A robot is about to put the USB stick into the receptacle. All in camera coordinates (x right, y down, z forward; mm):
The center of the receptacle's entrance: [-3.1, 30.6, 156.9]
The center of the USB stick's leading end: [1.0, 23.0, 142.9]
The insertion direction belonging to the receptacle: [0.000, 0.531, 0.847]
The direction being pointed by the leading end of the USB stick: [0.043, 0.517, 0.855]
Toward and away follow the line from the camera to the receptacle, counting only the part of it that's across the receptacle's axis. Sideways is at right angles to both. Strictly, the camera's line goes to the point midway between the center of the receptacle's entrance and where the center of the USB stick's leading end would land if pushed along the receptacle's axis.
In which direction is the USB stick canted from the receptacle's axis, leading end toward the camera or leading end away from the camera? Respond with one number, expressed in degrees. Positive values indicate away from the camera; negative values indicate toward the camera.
1
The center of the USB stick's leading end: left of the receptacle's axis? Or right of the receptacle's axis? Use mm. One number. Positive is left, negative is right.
-4.0
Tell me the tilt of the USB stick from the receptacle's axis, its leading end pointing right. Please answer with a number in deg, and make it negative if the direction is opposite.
2
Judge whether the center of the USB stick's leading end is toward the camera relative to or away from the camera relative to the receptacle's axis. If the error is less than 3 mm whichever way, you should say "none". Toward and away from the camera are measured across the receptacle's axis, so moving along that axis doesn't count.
none
